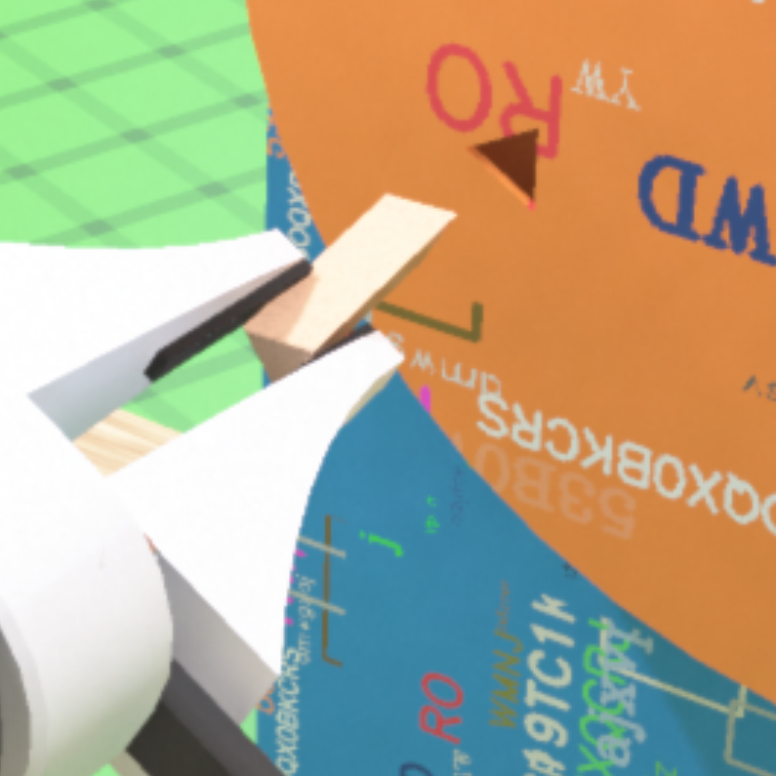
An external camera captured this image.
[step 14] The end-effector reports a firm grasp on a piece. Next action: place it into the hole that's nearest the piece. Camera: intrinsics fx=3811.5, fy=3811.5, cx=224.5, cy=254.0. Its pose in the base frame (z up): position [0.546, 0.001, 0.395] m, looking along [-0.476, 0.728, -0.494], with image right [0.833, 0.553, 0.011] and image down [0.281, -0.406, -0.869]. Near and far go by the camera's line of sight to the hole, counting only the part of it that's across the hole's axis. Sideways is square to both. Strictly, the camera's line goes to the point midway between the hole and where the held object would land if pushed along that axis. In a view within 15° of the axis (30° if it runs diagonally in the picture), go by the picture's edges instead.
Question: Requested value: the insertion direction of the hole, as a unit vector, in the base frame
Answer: [0.00, 1.00, 0.00]
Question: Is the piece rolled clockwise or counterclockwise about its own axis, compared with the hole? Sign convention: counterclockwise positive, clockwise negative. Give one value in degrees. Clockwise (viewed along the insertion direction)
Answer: -29
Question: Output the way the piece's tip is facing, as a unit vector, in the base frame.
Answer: [-0.06, 1.00, 0.03]
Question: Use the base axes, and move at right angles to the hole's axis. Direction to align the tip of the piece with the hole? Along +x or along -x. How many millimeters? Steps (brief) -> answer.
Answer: Move toward the bottom of the picture ≈ 1.1 mm, along [0.75, 0.00, -0.67]
Move to the far side ≈ -0.9 mm, along [-0.67, 0.00, -0.75]
x: 1.1 × 0.75 + -0.9 × -0.67 = 1.4 mm
Answer: +x, 1.4 mm
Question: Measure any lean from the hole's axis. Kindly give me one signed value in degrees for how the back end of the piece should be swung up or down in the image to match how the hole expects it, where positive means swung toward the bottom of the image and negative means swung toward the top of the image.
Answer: -4°
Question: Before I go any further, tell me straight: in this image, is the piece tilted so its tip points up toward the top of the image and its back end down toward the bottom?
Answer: Yes
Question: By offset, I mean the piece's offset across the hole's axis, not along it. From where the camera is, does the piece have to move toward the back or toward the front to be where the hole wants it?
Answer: front
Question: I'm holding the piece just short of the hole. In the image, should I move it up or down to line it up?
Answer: down
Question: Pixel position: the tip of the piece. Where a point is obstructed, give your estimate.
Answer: (422,222)
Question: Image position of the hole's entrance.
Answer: (512,162)
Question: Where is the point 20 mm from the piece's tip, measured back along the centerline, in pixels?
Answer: (351,289)
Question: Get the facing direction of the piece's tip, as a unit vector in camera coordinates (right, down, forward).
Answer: [0.51, -0.45, 0.74]
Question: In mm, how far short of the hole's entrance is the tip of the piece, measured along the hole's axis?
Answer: 22.1 mm
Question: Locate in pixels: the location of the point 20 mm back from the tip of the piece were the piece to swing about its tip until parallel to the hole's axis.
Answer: (344,283)
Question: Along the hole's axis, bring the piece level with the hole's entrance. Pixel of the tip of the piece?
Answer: (503,159)
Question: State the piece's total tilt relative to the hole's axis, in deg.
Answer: 4°
